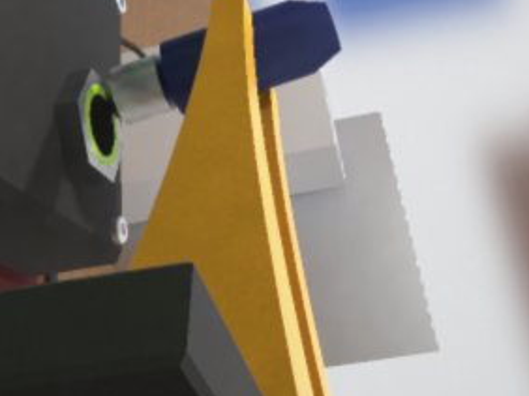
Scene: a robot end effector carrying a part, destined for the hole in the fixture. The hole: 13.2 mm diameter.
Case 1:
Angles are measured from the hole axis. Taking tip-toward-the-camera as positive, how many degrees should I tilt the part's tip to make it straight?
-3 degrees

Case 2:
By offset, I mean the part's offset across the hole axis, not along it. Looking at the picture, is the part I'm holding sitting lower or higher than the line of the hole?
higher

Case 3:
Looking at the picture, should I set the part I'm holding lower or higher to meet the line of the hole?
lower

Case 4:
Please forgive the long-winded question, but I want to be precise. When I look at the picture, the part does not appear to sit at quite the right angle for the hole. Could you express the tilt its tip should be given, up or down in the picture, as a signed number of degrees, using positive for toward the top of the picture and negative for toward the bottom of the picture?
+7°

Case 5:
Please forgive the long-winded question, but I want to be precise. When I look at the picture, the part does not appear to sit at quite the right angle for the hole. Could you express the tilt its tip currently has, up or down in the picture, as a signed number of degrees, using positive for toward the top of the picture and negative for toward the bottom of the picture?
-7°

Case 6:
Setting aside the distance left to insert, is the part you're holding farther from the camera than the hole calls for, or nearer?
Farther
